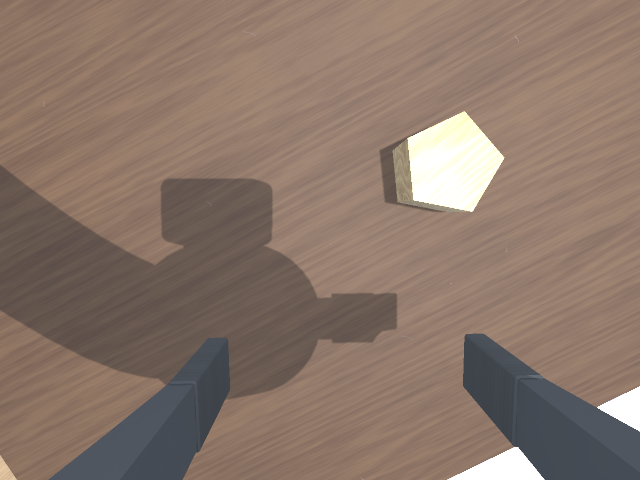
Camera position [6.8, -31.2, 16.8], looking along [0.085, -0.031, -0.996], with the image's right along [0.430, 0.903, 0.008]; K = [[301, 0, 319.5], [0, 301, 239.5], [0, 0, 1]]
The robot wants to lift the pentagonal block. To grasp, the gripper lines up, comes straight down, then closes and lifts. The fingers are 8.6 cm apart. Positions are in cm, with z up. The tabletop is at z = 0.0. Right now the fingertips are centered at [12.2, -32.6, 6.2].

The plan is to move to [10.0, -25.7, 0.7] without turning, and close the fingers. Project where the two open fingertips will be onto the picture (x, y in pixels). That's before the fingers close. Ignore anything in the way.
[355, 223] and [515, 221]

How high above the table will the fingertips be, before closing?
0.7 cm

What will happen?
It slips out as the fingers close.

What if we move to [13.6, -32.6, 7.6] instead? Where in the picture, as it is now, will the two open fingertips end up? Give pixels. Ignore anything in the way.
[236, 422] and [500, 418]

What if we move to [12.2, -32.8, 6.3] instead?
[223, 368] and [459, 364]

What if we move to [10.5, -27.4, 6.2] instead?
[337, 261] and [576, 258]

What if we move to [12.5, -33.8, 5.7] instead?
[210, 377] and [432, 373]

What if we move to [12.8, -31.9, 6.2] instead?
[254, 368] and [487, 364]

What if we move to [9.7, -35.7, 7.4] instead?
[99, 353] and [363, 349]

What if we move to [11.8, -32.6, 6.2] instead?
[224, 354] and [458, 350]
